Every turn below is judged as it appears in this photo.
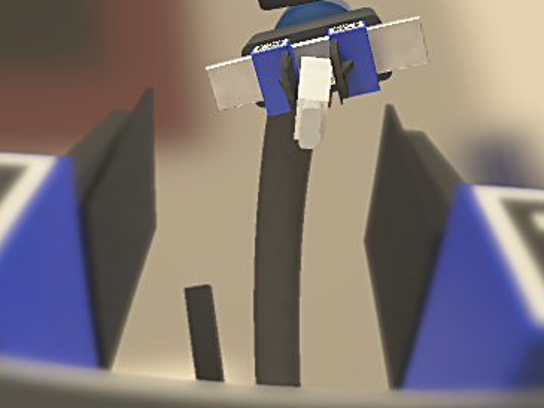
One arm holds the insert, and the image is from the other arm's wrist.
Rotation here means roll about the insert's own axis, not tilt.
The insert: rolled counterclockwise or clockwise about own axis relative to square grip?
Clockwise
